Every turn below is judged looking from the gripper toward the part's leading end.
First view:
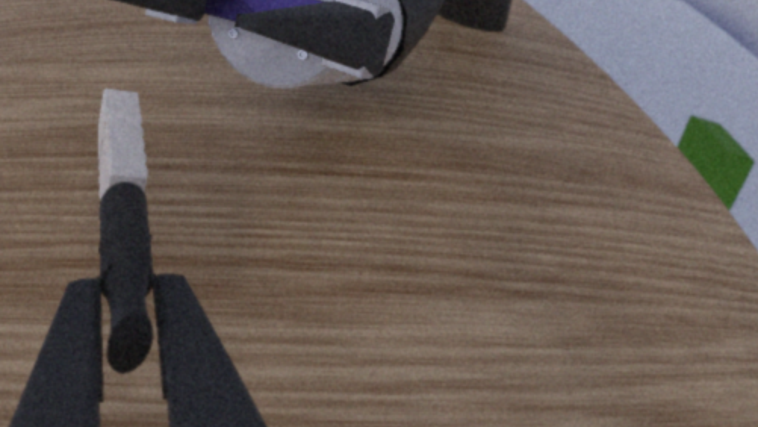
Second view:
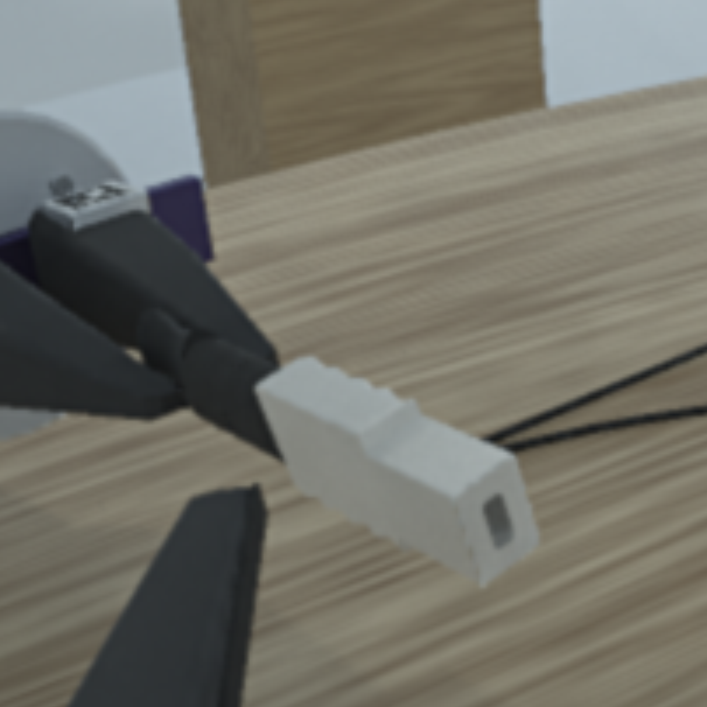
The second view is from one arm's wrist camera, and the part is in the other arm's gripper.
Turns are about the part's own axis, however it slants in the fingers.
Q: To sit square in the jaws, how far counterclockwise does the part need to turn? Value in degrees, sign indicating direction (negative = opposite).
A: +12
